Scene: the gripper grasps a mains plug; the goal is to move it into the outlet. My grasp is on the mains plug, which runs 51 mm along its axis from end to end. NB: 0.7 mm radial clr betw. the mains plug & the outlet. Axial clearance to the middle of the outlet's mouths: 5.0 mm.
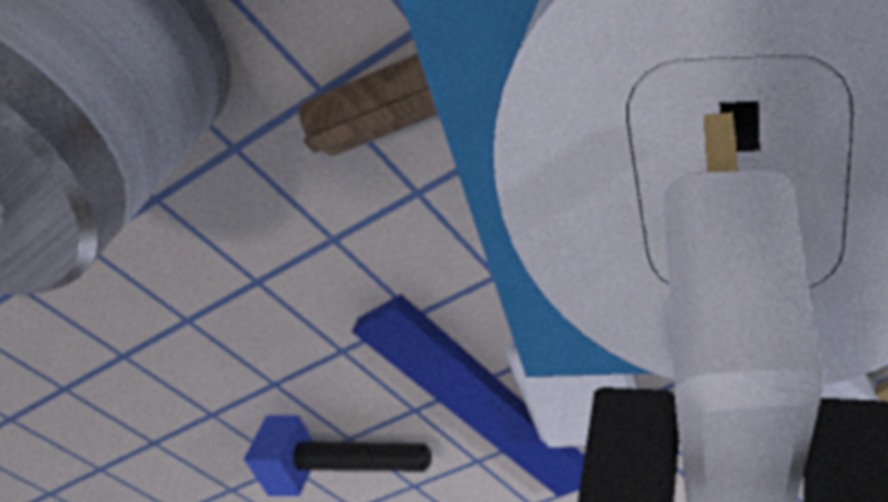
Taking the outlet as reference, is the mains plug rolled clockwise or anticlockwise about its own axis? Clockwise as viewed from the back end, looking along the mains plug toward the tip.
Clockwise
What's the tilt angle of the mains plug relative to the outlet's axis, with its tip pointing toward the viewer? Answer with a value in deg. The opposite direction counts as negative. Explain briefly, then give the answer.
Tip at (718, 182)
50 mm back along its center line: (746, 473)
If it were straight, that would be at (712, 416)
The difference has a component of 68.3 px away from the viewer
At about 5.25 px/mm, that's 68.3 / 5.25 = 13.0 mm
Its back end leans asin(13.0 / 50) = 15° that way, so its tip points toward the viewer
Answer: 15
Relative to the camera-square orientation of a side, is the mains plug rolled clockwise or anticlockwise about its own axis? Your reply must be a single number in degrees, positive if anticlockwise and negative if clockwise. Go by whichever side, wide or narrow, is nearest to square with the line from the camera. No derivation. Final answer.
-4
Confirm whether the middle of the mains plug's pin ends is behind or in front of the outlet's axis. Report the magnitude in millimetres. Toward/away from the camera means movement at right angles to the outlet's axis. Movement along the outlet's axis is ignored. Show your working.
Tip at (718, 182), outlet at (742, 189)
Gap along the axis ≈ 5.0 mm
Pushed straight in, it lands at (718, 165)
Its miss has a component of 23.8 px toward the viewer
Scale that way ≈ 5.46 px/mm
Offset = 23.8 / 5.46 = 4.4 mm
Answer: 4.4 mm in front
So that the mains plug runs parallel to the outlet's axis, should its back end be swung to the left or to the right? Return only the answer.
Left
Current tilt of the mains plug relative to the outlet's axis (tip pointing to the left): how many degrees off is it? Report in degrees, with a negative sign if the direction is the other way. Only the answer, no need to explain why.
5
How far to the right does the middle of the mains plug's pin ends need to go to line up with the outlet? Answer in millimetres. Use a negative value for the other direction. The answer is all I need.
4.0
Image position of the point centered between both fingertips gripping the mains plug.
(743, 416)
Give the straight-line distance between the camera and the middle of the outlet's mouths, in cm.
14.1 cm
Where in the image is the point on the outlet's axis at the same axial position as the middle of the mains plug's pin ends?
(743, 206)
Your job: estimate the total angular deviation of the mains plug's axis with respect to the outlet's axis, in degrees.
16
